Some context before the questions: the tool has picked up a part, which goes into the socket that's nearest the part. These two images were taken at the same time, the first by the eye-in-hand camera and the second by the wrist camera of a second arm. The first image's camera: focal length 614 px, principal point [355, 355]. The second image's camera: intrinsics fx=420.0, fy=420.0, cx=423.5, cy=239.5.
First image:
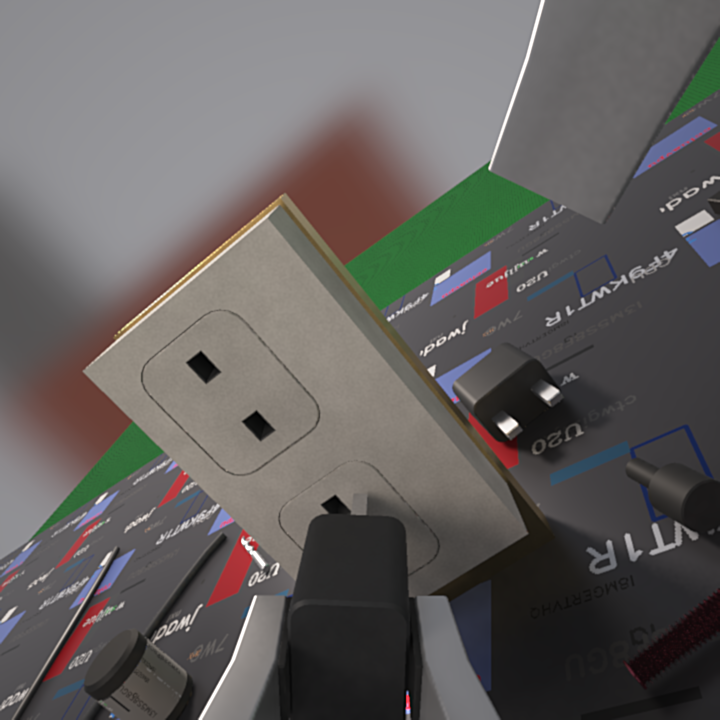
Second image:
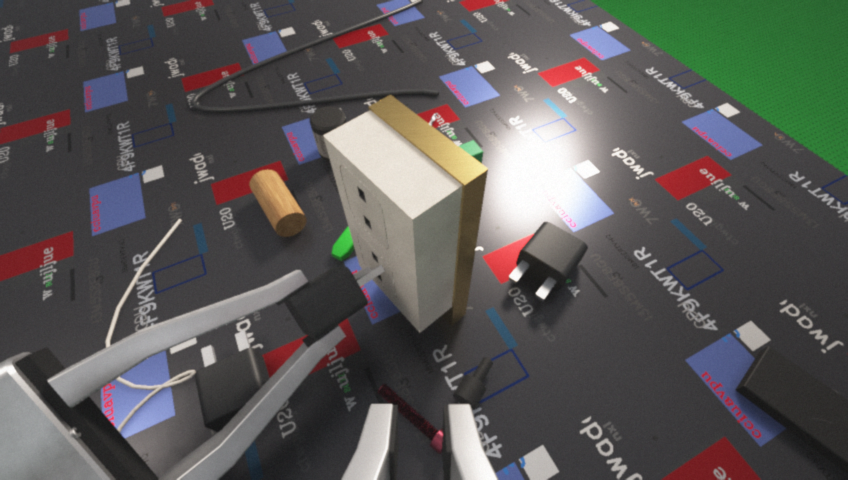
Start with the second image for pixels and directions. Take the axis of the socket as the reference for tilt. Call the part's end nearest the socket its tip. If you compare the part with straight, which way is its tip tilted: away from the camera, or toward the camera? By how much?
Away from the camera, 4 degrees
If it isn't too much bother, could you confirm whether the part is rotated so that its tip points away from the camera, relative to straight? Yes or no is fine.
Yes
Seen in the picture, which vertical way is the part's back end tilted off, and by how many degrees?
Up, 3°
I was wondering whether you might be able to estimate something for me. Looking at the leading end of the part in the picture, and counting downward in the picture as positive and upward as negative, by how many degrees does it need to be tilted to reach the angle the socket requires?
-3°
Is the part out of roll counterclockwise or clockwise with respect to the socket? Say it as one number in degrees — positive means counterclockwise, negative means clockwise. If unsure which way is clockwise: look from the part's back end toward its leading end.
-39
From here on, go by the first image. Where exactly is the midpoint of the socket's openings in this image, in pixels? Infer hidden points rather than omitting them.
[359, 533]
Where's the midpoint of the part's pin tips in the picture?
[360, 535]
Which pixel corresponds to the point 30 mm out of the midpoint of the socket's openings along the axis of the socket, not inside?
[361, 608]
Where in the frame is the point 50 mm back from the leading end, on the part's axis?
[348, 667]
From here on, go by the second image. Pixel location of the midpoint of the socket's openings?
[377, 267]
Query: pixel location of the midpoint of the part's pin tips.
[375, 268]
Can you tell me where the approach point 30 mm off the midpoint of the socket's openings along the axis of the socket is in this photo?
[335, 296]
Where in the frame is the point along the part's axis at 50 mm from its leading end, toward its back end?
[302, 315]
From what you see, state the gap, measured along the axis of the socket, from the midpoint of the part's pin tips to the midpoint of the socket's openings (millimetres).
1.1 mm
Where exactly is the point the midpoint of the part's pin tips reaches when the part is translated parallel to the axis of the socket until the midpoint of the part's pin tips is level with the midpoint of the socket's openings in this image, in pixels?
[377, 267]
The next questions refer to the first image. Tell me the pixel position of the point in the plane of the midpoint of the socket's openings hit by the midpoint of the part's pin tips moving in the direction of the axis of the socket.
[359, 533]
